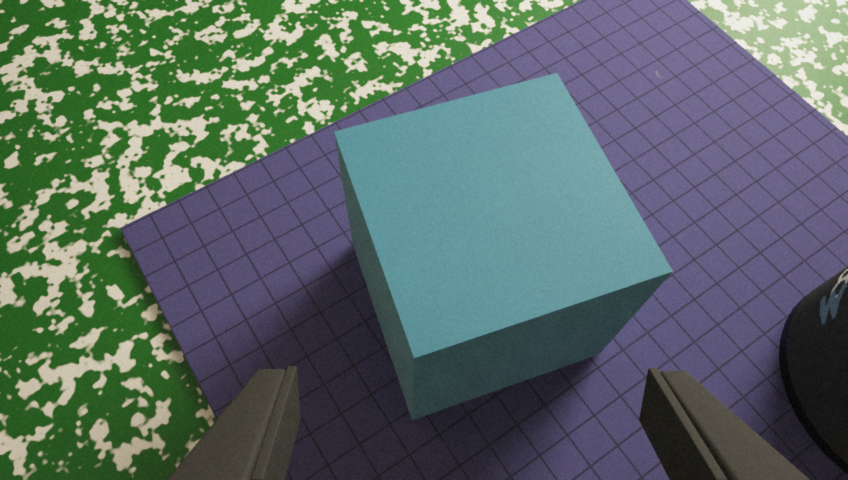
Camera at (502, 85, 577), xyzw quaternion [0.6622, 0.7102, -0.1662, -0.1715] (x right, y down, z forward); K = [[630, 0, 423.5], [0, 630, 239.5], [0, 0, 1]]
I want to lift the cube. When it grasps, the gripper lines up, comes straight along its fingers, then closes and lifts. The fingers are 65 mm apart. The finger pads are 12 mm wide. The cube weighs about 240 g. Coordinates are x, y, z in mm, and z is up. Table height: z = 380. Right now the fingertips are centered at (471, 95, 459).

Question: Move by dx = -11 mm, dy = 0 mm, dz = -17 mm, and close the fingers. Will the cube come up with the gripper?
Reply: No.
